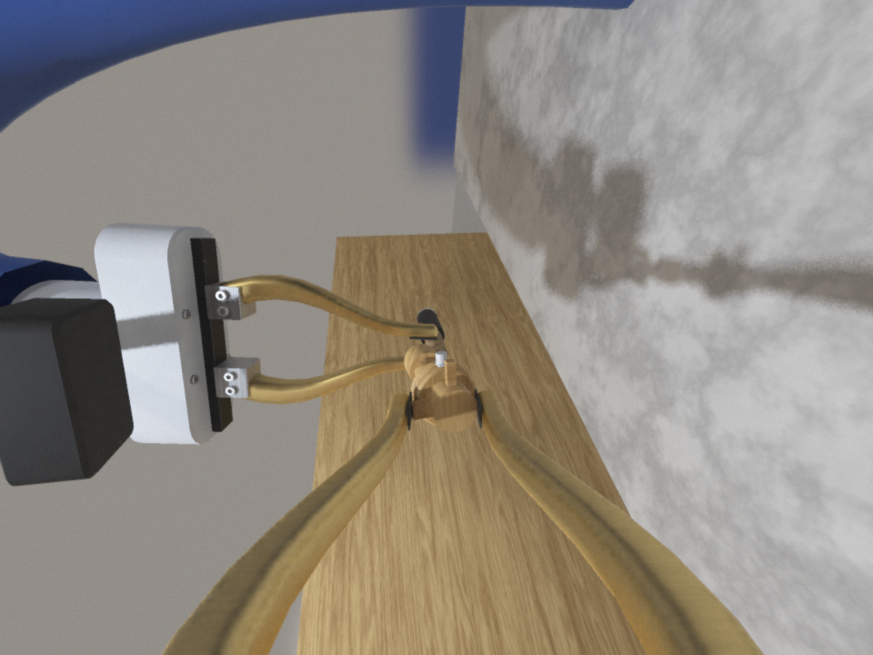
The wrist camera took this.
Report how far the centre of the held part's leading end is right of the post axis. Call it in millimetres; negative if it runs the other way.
-9

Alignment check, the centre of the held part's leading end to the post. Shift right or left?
Right

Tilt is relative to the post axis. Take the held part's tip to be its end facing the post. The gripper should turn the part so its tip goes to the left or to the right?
So the tip goes to the right.

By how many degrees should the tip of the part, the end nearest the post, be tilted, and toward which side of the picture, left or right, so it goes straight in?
10° to the right
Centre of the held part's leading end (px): (420, 360)
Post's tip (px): (438, 355)
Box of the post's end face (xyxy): [431, 349, 444, 362]
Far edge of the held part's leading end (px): (424, 375)
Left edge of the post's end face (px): (431, 357)
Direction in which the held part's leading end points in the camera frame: [-0.26, -0.23, 0.94]
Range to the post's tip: 18.7 cm
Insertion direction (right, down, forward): [-0.09, -0.25, 0.96]
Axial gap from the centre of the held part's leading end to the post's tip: 5 mm
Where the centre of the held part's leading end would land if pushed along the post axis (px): (420, 357)
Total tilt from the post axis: 10°
